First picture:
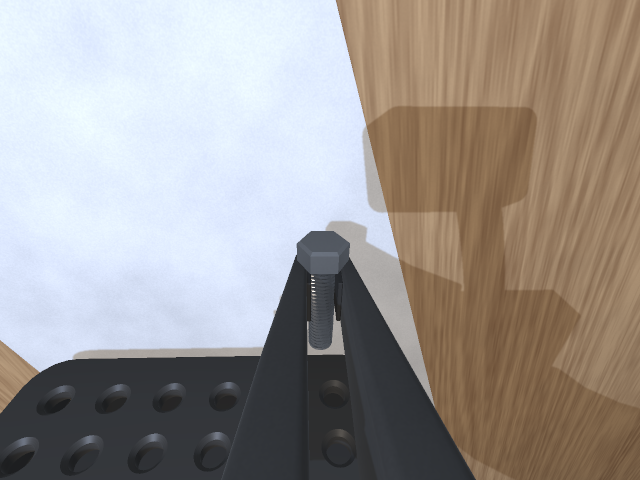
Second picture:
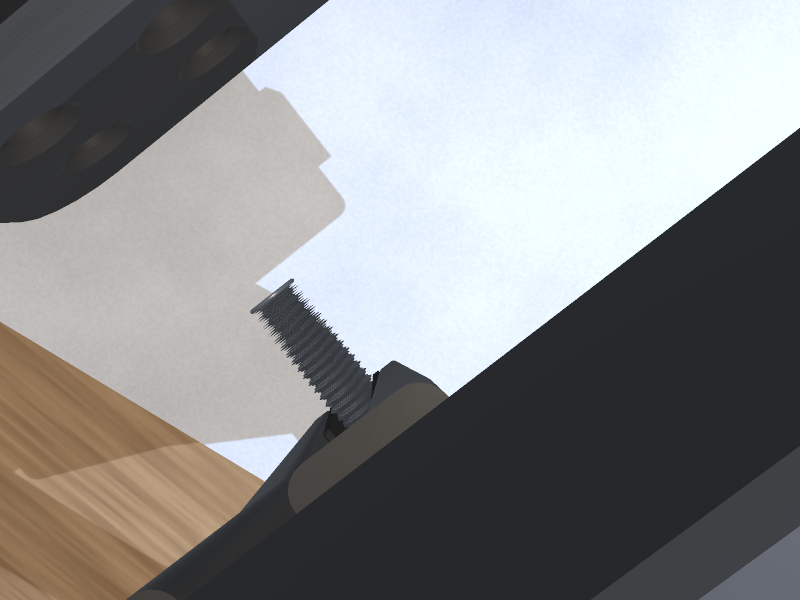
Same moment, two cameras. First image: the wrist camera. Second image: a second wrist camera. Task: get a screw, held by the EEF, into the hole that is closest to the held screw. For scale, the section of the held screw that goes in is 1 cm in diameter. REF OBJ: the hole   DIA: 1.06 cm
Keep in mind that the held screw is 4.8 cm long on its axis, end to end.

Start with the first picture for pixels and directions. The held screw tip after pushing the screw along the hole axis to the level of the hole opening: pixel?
(318, 397)
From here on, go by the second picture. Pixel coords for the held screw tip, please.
(270, 294)
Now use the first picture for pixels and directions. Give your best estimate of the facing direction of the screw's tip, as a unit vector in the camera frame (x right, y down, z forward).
[-0.01, 0.87, 0.50]
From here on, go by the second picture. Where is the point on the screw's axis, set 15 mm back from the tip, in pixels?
(324, 360)
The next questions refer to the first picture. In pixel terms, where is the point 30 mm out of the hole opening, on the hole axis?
(337, 351)
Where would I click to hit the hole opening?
(334, 393)
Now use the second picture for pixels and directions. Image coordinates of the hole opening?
(98, 147)
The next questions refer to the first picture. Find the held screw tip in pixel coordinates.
(320, 340)
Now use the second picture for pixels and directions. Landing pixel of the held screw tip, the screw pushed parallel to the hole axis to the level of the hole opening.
(129, 118)
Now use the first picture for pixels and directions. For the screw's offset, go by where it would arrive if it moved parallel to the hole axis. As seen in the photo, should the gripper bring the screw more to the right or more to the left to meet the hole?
It should bring it more to the right.
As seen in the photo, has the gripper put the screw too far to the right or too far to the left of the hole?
It has put it too far to the left.
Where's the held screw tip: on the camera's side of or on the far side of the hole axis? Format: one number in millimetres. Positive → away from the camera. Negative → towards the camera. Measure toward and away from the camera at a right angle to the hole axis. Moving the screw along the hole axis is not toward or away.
-2.4
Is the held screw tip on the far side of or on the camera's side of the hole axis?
camera's side
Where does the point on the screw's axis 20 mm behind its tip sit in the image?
(321, 304)
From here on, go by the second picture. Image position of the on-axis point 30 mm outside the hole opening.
(209, 283)
